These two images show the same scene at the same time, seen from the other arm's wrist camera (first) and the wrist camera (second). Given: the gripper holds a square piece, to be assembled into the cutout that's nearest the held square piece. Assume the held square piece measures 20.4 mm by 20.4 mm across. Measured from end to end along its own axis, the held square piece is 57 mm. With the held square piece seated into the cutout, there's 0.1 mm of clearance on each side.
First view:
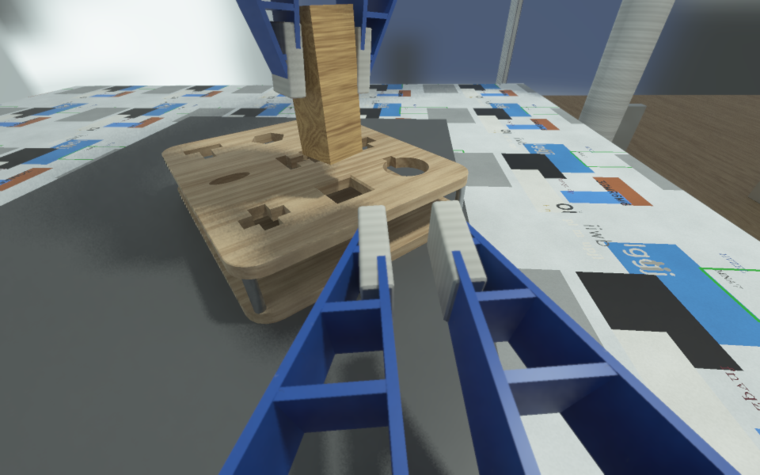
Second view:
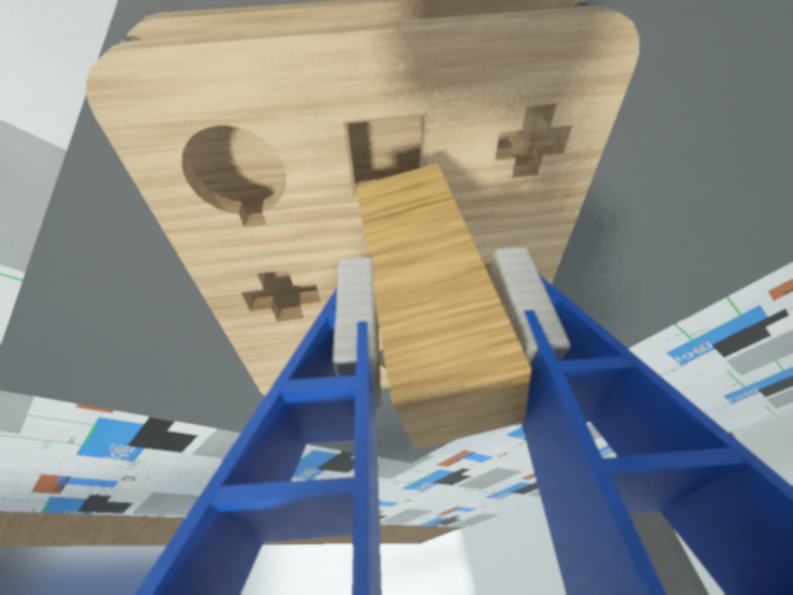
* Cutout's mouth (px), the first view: (344, 188)
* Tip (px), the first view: (332, 152)
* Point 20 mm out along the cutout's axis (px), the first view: (340, 150)
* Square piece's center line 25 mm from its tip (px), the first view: (325, 97)
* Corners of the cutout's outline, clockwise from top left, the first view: (316, 187), (350, 175), (372, 189), (337, 202)
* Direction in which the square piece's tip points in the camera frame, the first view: [0.03, 0.80, 0.60]
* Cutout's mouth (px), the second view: (388, 158)
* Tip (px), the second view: (404, 209)
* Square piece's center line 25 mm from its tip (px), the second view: (424, 276)
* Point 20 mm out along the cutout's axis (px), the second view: (399, 198)
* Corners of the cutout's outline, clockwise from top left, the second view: (347, 124), (425, 117), (424, 186), (355, 194)
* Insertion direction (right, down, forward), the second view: [-0.15, -0.73, 0.66]
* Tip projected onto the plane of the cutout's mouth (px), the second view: (394, 174)
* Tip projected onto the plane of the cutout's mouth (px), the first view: (336, 185)
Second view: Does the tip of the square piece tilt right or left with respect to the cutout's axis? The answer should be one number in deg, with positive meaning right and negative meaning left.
-1
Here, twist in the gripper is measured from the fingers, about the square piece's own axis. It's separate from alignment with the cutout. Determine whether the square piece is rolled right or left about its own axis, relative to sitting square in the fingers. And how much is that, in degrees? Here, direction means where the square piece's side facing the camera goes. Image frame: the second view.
10 degrees left
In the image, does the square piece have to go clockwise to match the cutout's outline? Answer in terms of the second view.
Yes.
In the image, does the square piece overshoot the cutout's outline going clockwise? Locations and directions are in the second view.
No.
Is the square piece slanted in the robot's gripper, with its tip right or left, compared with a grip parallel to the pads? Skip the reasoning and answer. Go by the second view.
Left
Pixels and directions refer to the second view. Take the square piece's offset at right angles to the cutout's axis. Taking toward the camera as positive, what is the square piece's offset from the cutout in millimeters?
-5.3 mm
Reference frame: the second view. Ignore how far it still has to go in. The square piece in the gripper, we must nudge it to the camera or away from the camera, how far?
To the camera, 5.3 mm.
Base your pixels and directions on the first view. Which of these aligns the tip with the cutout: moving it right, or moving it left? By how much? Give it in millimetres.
3.9 mm right
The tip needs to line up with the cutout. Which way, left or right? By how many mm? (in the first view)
3.9 mm right
